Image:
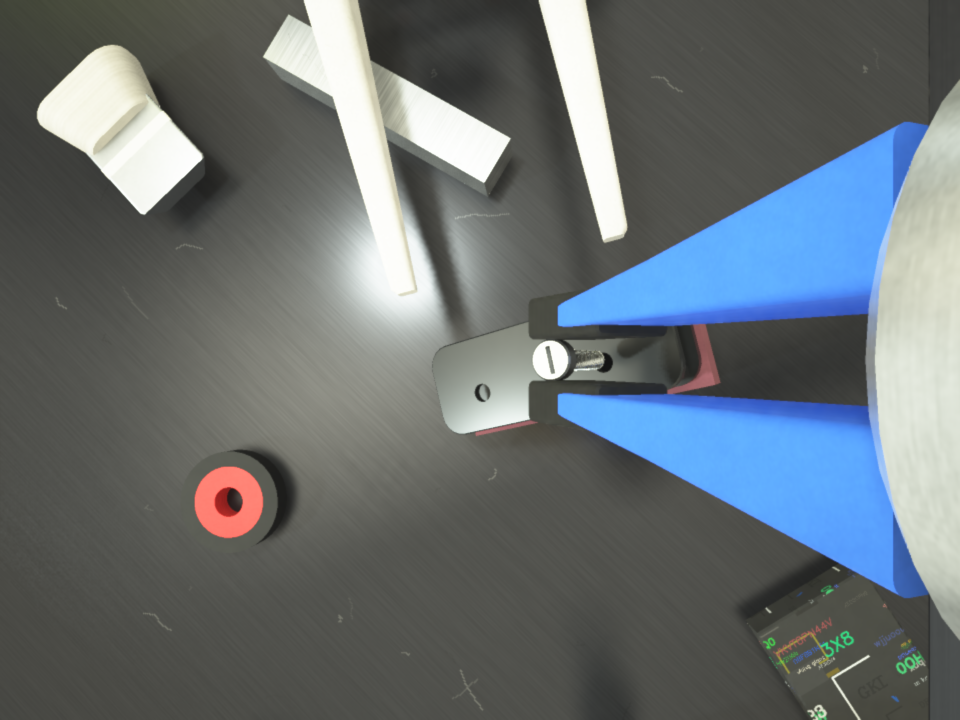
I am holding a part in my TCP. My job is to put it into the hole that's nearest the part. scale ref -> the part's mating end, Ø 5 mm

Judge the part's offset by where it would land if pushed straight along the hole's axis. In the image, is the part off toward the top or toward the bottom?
Top
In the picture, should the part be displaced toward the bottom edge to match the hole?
Yes
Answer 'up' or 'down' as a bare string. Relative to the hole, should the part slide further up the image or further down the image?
down
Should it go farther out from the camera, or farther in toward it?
Farther out from the camera, 1.5 mm.
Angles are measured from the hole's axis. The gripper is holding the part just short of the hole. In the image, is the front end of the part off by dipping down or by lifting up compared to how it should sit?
down
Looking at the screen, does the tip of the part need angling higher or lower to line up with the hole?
Higher
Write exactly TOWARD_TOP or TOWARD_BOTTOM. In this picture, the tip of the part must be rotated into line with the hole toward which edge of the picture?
TOWARD_TOP
